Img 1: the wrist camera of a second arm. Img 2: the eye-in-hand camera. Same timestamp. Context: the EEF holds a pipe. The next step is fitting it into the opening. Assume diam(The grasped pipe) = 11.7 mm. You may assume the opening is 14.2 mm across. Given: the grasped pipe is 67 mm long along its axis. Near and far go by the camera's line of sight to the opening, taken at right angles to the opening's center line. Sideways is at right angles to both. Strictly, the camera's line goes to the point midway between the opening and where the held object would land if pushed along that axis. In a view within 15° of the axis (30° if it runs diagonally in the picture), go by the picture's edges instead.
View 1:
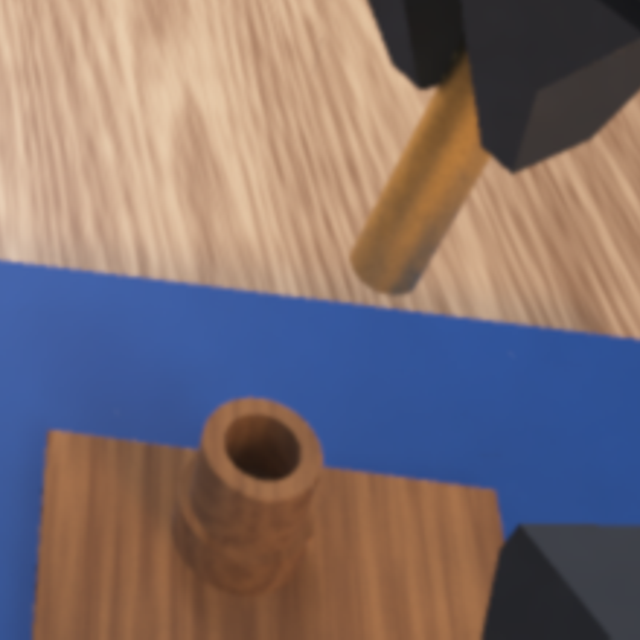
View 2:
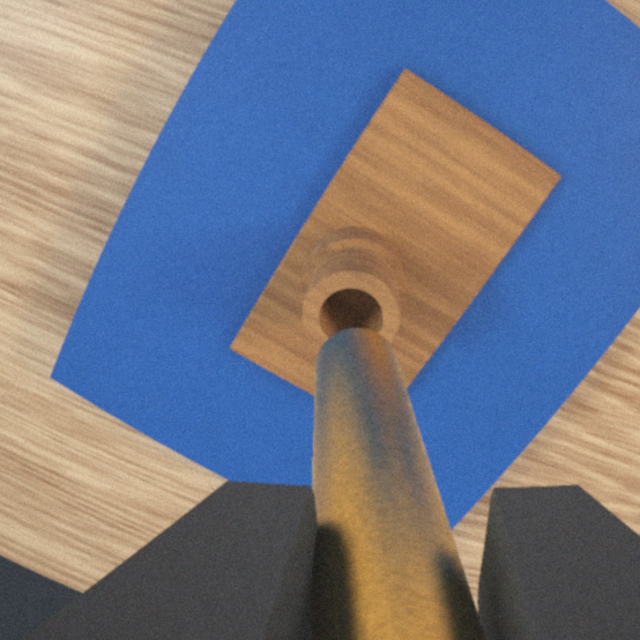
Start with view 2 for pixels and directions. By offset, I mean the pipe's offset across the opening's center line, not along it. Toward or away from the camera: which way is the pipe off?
Toward the camera
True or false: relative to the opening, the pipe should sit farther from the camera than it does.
True
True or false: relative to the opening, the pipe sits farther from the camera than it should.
False
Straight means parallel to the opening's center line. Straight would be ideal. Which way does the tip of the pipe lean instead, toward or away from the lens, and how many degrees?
Away from the lens, 6°
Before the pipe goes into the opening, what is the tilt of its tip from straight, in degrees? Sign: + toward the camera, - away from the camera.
-6°
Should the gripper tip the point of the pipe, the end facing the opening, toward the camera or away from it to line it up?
Toward the camera
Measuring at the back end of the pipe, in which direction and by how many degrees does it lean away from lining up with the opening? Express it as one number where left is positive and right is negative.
-4°
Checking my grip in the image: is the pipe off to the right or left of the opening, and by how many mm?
Right, 1.5 mm
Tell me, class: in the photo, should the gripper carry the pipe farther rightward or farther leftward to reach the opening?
It should carry it farther leftward.
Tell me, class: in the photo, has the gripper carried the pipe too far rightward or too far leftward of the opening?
It has carried it too far rightward.
